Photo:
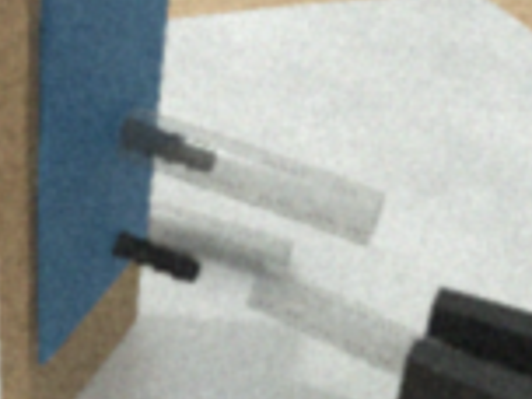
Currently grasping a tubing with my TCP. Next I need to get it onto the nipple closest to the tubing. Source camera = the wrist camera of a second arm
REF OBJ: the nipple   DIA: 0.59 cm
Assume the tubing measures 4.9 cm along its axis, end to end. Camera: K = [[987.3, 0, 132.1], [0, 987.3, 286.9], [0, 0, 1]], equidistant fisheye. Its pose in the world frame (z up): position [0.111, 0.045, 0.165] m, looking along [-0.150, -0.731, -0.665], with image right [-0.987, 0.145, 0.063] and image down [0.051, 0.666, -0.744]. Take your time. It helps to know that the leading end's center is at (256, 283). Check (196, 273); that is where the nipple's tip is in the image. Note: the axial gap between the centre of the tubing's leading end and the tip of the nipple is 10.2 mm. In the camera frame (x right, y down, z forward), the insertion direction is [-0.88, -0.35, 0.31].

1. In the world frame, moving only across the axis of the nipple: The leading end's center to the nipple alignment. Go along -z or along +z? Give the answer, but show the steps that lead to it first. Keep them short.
Move toward the bottom of the picture ≈ 2.4 mm, along [0.39, 0.54, -0.75]
Move to the far side ≈ -9.0 mm, along [-0.44, -0.60, -0.67]
z: 2.4 × -0.75 + -9.0 × -0.67 = 4.2 mm
Answer: +z
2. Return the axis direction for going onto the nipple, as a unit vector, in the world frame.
[0.81, -0.59, 0.00]
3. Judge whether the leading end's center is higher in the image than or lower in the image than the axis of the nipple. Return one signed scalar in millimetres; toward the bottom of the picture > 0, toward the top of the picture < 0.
-2.4
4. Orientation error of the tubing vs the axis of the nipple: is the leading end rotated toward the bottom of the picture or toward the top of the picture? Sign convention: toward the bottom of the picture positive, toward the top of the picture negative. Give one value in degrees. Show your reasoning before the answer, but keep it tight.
Leading end at (256, 283)
30 mm back along its center line: (388, 345)
If it were straight, that would be at (393, 335)
The difference has a component of 10.5 px toward the bottom of the picture
At about 4.95 px/mm, that's 10.5 / 4.95 = 2.1 mm
Its tail end leans asin(2.1 / 30) = 4° that way, so its leading end points toward the top of the picture
Answer: -4
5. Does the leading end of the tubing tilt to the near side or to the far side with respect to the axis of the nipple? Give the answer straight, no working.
near side
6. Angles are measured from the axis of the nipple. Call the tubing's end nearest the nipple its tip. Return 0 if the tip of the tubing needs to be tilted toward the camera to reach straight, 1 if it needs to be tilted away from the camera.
1
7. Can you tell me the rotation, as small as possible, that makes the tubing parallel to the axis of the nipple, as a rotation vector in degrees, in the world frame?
[6, 8, -4]
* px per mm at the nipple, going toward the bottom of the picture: 5.0
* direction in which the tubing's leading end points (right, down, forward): [-0.90, -0.42, 0.14]
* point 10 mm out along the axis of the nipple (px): (242, 290)
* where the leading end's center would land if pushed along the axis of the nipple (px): (211, 265)
